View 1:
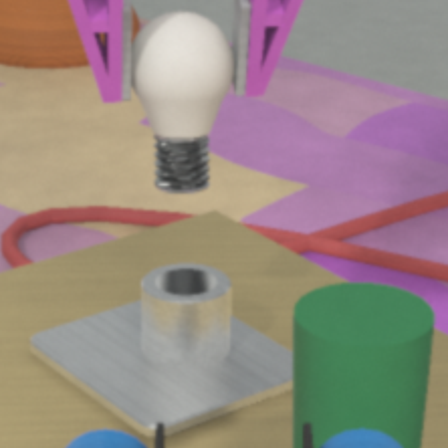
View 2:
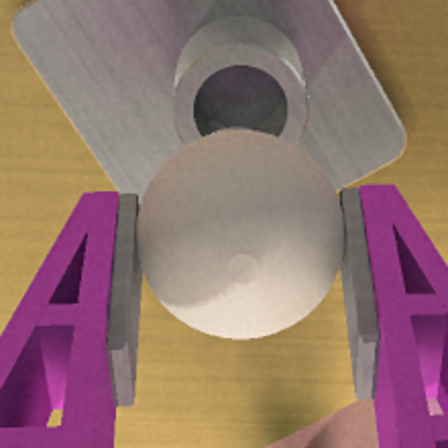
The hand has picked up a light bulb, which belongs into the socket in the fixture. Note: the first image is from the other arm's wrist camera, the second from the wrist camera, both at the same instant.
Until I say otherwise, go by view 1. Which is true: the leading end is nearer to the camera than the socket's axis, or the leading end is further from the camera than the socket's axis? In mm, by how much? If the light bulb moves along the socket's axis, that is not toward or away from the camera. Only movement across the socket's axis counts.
0.6 mm nearer

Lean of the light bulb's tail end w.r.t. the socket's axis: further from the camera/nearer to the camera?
further
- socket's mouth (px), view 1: (186, 281)
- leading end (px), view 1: (182, 186)
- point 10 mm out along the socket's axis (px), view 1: (186, 239)
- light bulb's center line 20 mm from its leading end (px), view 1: (181, 93)
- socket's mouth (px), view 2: (240, 111)
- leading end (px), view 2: (236, 170)
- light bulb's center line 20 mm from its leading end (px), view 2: (239, 218)
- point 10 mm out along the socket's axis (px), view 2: (241, 134)
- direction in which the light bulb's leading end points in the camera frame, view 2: [-0.03, -0.30, 0.95]
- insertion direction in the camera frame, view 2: [-0.03, -0.39, 0.92]
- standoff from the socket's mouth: 22.5 mm
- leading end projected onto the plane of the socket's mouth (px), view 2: (234, 114)
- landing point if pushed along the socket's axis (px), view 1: (182, 282)

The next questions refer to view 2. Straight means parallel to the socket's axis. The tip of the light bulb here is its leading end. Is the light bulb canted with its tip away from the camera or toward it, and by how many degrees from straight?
Tip away from the camera, 6°
